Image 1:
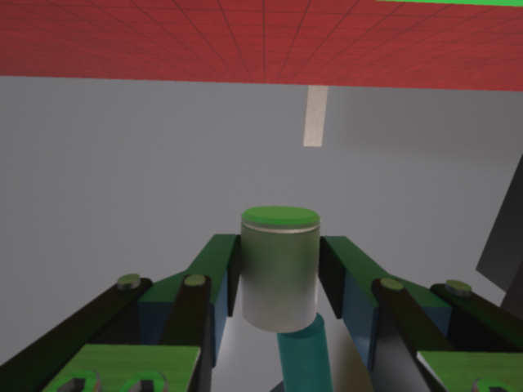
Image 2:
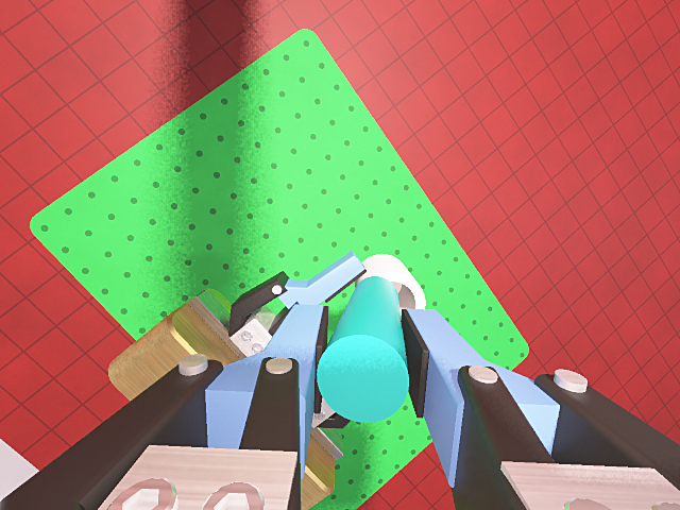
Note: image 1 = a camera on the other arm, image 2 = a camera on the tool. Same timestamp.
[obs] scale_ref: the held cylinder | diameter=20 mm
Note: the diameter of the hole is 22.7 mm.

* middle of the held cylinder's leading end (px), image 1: [299, 322]
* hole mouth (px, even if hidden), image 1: [277, 306]
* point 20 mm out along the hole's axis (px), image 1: [276, 350]
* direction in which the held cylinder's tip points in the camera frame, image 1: [-0.15, -0.99, -0.06]
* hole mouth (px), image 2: [391, 304]
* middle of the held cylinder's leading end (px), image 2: [375, 298]
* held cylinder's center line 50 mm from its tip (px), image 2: [368, 342]
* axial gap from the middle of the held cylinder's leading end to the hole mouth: 4.6 mm
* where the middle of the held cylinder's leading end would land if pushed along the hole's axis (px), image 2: [374, 294]
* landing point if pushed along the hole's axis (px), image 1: [299, 311]
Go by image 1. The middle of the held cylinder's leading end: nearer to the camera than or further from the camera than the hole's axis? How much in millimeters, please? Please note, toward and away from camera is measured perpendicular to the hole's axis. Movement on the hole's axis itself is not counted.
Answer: nearer, 1.9 mm
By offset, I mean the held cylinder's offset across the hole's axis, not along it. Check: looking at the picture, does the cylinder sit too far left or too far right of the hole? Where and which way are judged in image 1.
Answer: Too far right
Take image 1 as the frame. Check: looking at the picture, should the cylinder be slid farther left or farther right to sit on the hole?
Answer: Farther left
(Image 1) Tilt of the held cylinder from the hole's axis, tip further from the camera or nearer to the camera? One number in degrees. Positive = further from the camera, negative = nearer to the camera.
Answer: 1
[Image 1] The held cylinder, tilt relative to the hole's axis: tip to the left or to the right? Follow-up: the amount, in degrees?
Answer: left, 10°
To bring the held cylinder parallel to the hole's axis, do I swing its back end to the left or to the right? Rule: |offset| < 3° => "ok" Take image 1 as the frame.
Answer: left
